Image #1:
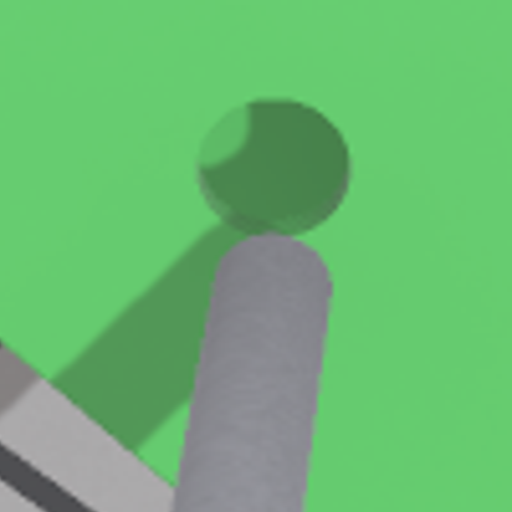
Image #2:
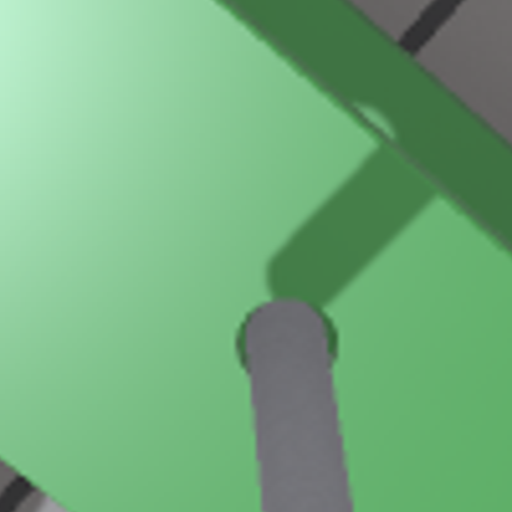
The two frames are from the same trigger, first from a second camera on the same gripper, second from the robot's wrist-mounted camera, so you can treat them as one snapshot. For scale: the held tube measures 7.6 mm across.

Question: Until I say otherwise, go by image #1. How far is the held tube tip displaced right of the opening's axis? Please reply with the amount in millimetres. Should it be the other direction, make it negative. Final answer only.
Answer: -0.1

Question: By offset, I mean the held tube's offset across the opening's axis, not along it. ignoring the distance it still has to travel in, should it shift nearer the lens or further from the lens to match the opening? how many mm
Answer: nearer the lens, 4.9 mm

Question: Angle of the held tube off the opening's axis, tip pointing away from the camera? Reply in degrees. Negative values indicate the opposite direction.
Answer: 0

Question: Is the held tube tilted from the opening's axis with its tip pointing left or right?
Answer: Right

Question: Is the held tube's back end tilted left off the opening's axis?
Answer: Yes
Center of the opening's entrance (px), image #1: (273, 169)
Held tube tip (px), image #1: (273, 286)
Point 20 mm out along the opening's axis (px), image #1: (274, 305)
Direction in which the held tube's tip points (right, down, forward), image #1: [0.08, -0.42, 0.90]
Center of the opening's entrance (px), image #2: (287, 344)
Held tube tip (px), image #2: (285, 334)
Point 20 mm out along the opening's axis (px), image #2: (284, 441)
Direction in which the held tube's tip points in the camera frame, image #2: [-0.11, -0.41, 0.90]
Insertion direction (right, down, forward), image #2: [-0.04, -0.42, 0.91]
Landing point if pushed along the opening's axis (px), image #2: (286, 300)
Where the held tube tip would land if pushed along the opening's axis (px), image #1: (272, 235)
